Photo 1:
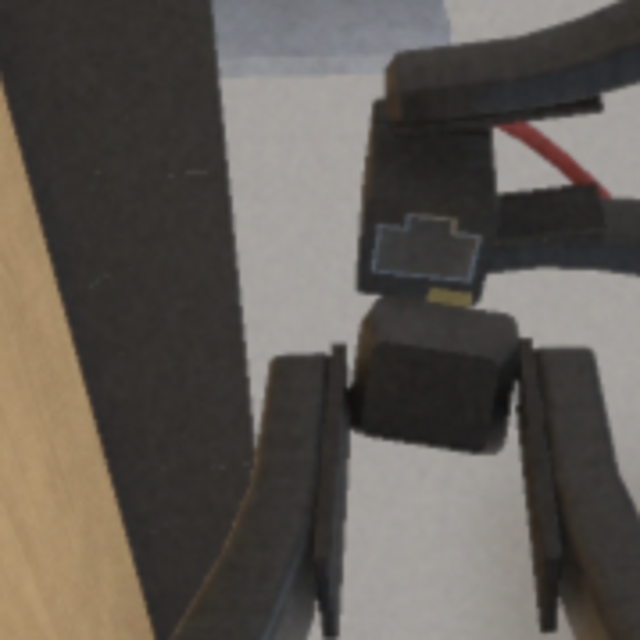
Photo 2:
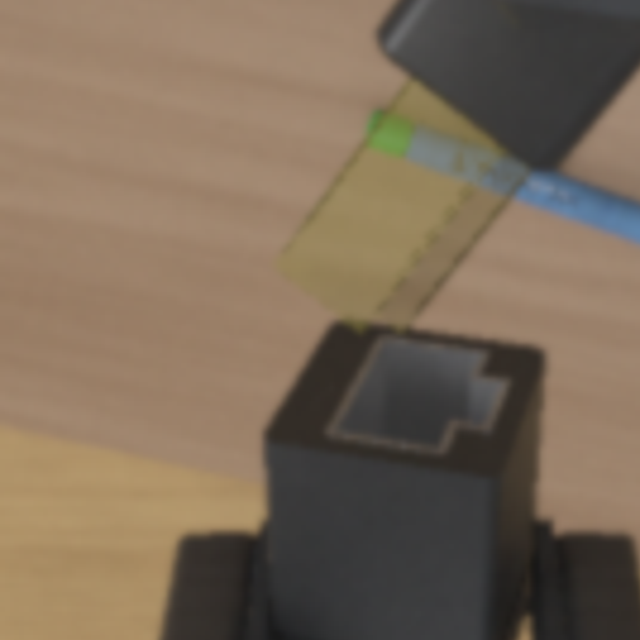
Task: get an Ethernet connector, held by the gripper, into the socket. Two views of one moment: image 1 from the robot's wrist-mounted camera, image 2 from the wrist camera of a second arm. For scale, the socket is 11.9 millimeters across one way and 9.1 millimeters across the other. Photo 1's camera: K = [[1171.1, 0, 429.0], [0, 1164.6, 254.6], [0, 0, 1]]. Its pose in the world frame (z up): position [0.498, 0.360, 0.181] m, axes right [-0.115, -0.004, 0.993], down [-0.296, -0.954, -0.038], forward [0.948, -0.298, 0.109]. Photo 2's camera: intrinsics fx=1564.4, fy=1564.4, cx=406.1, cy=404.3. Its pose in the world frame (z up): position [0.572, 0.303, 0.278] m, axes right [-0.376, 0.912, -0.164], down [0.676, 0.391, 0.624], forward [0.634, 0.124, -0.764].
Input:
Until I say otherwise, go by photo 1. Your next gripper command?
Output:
Tilt the Ethernet connector's back end 3 deg right and 34 deg farther from the camera, pivoting on its tip. Move the Ethernet connector 2.3 mm left and 4.3 mm closer to the camera. Then slide it straight in.
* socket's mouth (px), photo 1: [425, 253]
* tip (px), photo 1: [445, 334]
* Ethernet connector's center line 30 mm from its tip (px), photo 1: [431, 390]
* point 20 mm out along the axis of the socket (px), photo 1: [425, 367]
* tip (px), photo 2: [339, 268]
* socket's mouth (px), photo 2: [410, 392]
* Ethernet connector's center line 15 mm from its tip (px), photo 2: [480, 81]
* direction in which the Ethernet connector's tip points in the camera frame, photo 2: [-0.57, 0.68, 0.46]
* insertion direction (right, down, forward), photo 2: [-0.01, 0.84, 0.55]
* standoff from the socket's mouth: 10.3 mm
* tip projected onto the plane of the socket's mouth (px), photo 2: [342, 406]
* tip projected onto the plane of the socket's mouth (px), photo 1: [444, 279]
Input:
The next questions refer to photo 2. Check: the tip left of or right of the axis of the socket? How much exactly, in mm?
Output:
left, 4.6 mm
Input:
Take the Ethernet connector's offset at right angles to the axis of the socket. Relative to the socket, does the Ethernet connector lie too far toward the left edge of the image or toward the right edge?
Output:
It lies too far toward the left edge.
